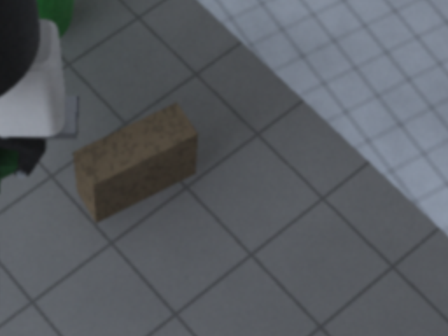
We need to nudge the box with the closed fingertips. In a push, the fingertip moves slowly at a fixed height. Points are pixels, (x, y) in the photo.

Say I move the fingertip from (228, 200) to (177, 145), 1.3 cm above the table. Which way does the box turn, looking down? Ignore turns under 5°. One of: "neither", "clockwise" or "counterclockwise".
counterclockwise
